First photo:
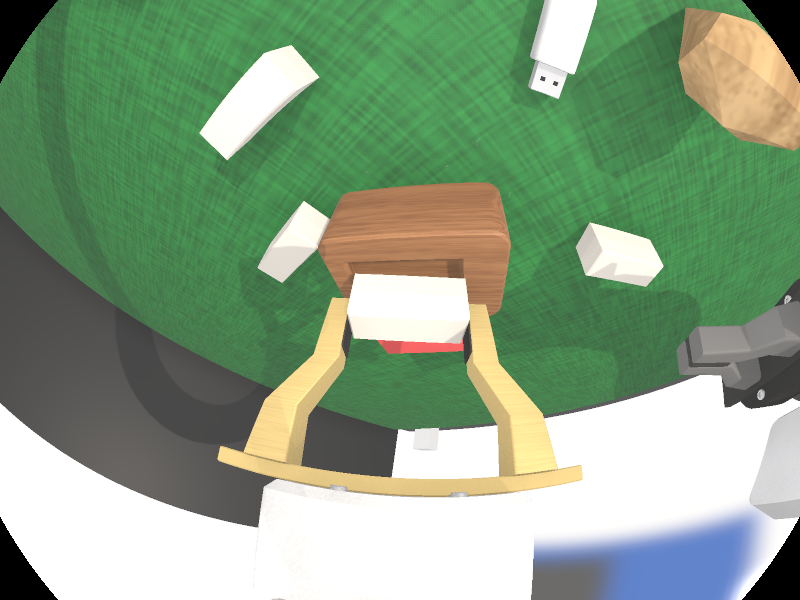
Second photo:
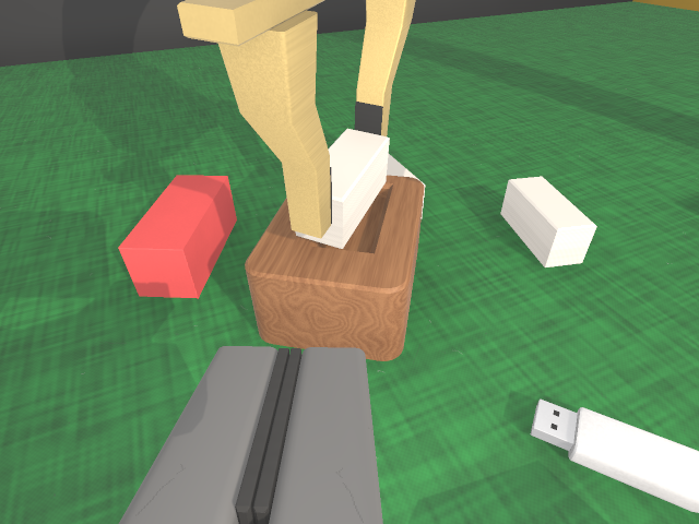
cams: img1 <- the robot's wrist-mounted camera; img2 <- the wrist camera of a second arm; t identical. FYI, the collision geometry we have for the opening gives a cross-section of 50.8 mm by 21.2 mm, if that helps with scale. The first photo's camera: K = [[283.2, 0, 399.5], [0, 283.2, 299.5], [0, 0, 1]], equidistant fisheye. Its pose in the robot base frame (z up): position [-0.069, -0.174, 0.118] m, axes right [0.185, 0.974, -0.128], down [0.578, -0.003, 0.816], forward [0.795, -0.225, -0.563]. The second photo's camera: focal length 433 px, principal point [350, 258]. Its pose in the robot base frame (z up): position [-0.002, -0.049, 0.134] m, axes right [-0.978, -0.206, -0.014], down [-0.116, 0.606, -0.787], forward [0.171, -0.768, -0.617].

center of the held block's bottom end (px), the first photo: [409, 288]
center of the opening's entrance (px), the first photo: [404, 278]
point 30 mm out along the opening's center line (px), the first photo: [395, 336]
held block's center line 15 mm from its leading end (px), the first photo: [408, 315]
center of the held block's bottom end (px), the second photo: [344, 208]
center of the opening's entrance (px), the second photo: [355, 211]
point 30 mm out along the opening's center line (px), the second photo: [355, 144]
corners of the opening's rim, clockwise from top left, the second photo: [344, 181], [388, 185], [370, 249], [315, 243]
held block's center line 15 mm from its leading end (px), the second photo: [344, 177]
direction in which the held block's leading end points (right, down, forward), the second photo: [-0.02, 0.73, 0.69]
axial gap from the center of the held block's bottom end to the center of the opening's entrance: 2.4 mm
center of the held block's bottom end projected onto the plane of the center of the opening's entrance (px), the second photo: [344, 213]
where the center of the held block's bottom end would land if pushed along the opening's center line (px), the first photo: [410, 284]

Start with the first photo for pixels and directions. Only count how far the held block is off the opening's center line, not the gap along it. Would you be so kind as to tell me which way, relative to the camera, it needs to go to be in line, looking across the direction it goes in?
Toward the camera

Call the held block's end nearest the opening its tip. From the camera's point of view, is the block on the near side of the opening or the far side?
The far side.

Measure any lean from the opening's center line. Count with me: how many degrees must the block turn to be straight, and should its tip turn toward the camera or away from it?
4 degrees, toward the camera.

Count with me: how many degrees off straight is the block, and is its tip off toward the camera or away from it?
4 degrees, away from the camera.

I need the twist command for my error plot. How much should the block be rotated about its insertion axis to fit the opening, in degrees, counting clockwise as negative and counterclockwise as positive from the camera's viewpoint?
11°

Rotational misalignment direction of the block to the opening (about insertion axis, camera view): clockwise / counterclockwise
clockwise

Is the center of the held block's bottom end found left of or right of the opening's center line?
right

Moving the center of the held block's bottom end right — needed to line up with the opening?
no

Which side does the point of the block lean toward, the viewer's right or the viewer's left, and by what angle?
The viewer's left, 4°

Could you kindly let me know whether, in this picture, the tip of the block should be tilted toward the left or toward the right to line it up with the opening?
The tip should be tilted toward the right.
